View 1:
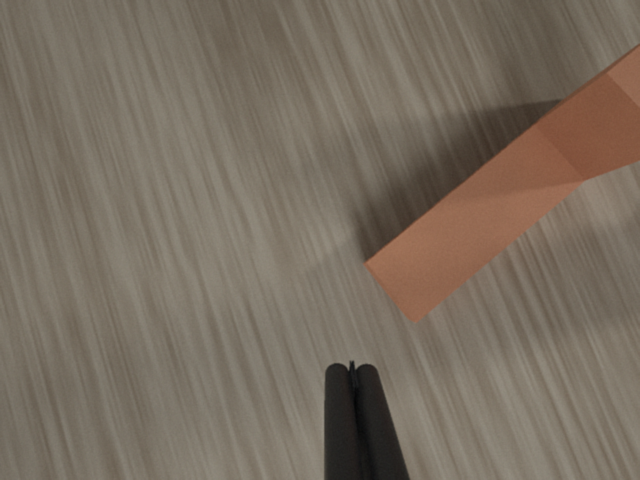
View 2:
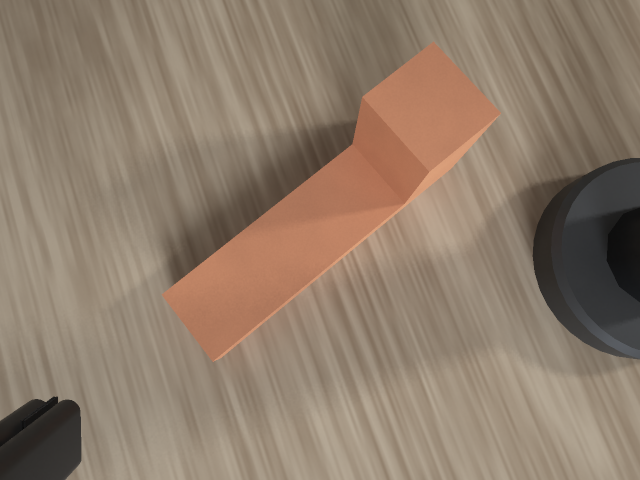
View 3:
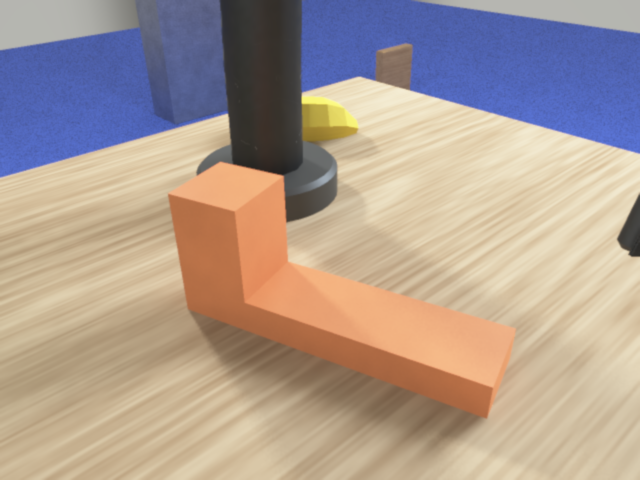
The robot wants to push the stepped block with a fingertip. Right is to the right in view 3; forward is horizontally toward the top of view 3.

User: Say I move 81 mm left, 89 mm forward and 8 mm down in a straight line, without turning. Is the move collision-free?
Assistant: Yes.
